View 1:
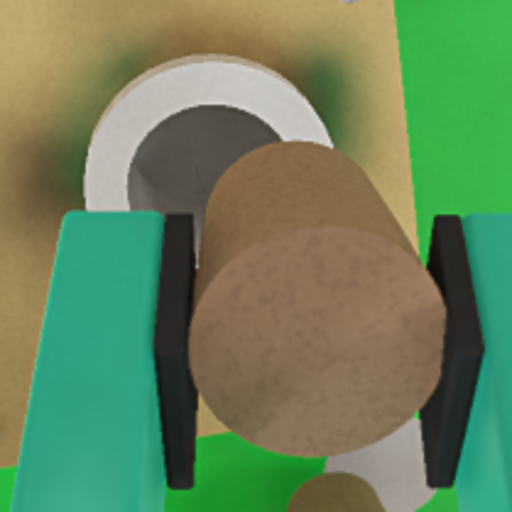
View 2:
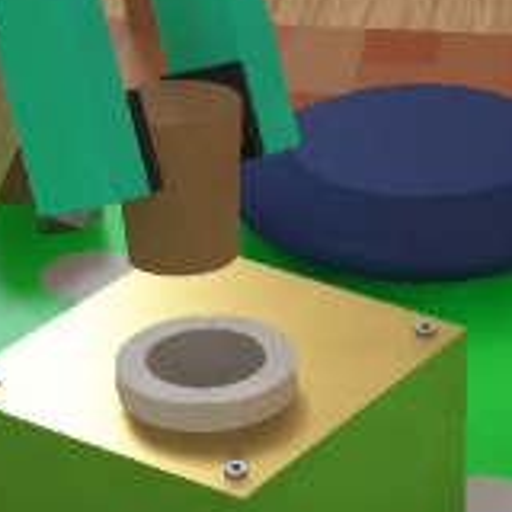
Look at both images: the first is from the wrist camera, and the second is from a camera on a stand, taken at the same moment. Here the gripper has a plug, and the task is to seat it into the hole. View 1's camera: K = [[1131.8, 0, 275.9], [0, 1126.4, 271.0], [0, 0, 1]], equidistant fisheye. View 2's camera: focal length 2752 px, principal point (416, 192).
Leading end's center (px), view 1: (293, 224)
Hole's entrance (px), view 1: (212, 187)
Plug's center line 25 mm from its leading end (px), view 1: (317, 335)
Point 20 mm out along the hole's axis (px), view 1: (223, 240)
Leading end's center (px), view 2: (182, 255)
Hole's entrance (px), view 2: (205, 357)
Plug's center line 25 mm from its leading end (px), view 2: (176, 114)
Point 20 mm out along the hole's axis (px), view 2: (201, 255)
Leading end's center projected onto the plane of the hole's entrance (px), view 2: (188, 378)
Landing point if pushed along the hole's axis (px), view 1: (268, 164)

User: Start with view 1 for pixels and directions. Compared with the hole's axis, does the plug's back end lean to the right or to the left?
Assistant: Left

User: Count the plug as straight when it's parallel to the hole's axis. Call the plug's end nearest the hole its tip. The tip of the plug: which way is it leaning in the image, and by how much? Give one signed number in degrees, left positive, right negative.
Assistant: -4°

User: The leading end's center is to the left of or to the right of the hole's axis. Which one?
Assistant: Right

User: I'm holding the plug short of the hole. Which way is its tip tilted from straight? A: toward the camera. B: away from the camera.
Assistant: A
